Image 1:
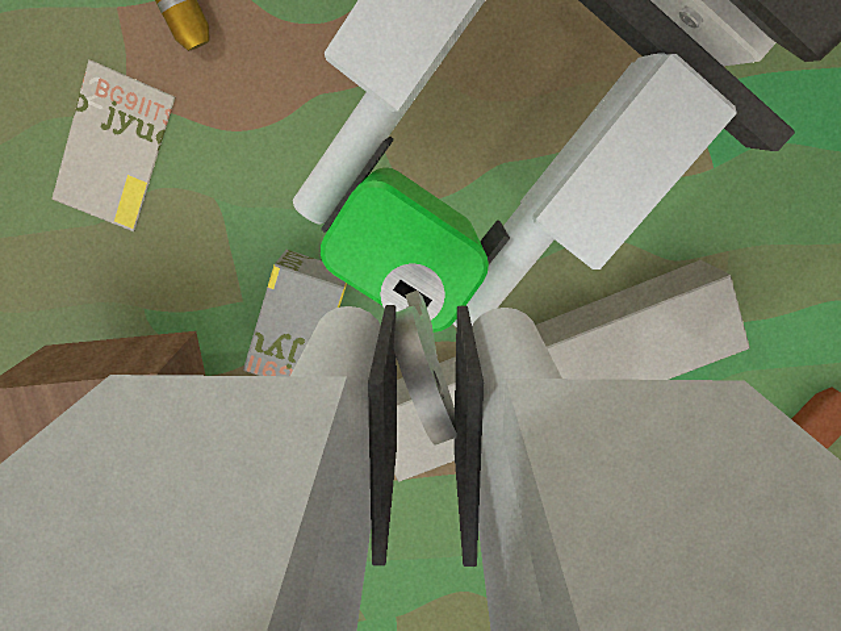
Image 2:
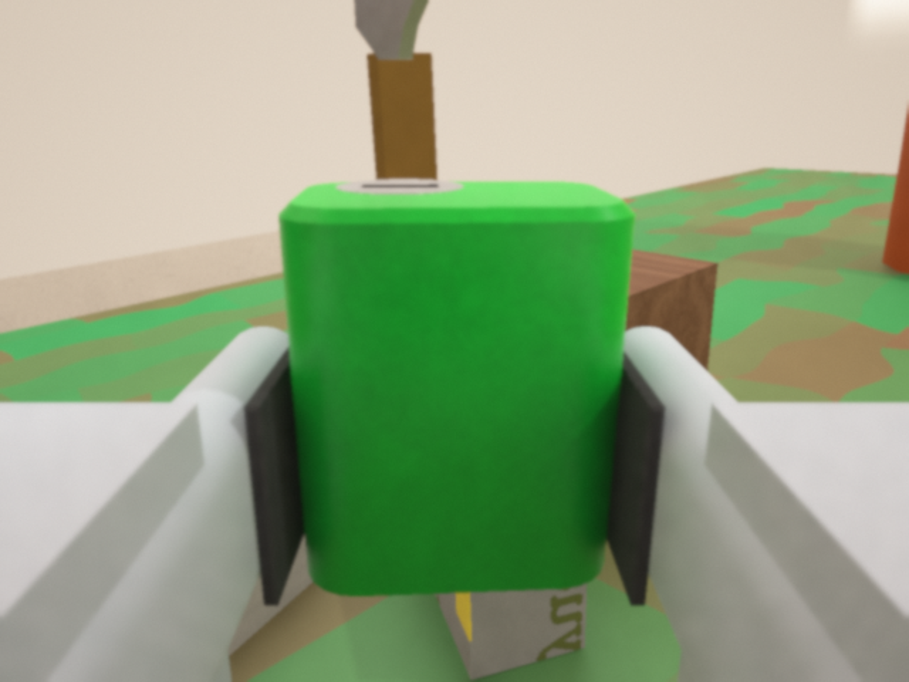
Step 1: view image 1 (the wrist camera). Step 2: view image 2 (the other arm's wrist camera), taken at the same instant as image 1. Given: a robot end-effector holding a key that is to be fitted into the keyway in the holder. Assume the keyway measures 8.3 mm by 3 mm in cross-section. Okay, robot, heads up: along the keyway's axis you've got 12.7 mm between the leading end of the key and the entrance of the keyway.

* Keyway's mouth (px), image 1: (412, 295)
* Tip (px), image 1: (418, 303)
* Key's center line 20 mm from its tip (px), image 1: (421, 333)
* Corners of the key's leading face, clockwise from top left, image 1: (410, 300), (422, 295), (426, 306), (414, 310)
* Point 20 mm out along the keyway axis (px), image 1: (410, 323)
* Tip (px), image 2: (395, 59)
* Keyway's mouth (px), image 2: (400, 186)
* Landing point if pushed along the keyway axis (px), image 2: (398, 189)
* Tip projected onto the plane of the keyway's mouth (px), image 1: (418, 287)

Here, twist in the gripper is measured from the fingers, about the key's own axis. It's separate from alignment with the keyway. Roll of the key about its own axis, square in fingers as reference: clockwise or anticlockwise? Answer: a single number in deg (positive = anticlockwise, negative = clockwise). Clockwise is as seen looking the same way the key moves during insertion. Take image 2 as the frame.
21

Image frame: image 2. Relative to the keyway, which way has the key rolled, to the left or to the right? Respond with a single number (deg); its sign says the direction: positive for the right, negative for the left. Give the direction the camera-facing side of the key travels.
-35

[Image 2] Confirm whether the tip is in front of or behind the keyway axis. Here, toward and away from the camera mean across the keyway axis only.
In front

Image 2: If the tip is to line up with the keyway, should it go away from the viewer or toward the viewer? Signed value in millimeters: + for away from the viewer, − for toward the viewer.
2.2

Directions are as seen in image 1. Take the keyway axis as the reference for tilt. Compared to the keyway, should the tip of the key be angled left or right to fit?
Right.

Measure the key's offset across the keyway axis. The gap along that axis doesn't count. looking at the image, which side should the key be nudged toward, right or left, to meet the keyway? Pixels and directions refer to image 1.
left

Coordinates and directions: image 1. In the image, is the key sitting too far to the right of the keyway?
Yes
